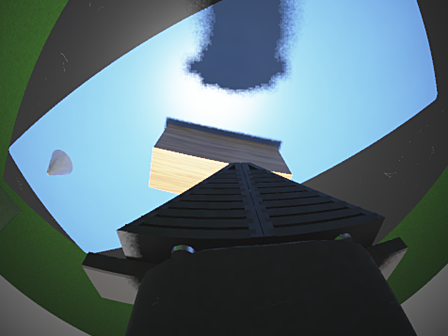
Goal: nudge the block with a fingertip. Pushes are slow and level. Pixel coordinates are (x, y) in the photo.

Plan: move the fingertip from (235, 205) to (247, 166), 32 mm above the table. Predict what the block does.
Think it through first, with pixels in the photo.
In the photo, it goes mostly up.
The center of mass is at (219, 165).
The push's line passes right of the center of mass.
Pushing up, right of the center of mass, turns it counterclockwise.
Answer: It slides, and turns counterclockwise by about 30° (seen from above).
